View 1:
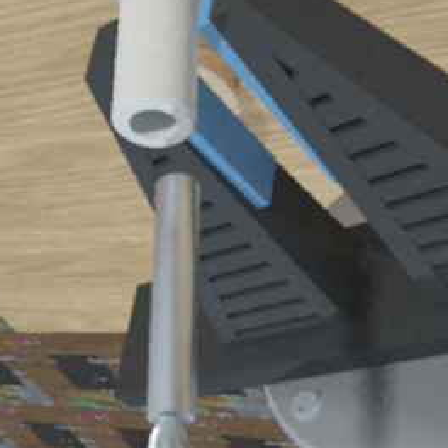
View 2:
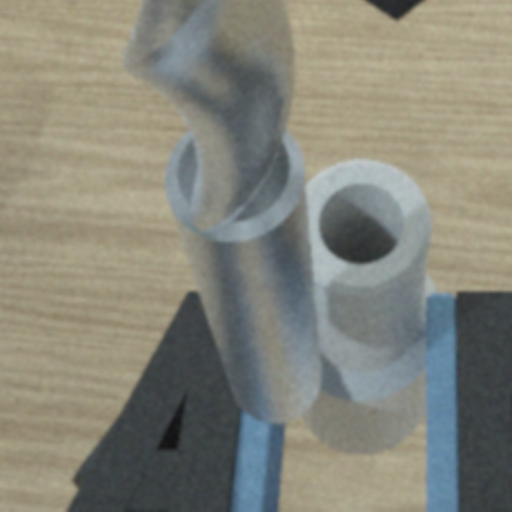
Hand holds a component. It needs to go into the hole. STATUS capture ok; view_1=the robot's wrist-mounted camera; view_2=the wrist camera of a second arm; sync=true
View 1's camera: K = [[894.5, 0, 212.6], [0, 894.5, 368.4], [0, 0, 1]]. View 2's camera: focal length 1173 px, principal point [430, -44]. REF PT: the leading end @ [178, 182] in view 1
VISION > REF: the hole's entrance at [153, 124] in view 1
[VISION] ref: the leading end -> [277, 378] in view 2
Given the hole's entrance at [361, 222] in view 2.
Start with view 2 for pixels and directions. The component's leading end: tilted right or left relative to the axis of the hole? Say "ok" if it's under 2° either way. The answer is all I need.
ok
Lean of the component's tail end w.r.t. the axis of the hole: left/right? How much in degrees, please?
0.5° right
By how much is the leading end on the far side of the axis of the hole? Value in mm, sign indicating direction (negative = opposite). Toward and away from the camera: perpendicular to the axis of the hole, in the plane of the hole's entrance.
-8.3
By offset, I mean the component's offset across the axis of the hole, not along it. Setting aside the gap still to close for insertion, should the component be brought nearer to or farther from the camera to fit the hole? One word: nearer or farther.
farther
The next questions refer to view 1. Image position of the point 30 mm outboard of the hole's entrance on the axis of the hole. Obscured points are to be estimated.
[137, 410]
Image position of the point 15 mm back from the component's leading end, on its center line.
[174, 306]
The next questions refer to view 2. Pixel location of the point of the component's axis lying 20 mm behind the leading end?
[250, 247]
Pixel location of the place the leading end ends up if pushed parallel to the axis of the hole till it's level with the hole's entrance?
[277, 381]
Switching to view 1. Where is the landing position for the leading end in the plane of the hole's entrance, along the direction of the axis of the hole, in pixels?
[178, 178]
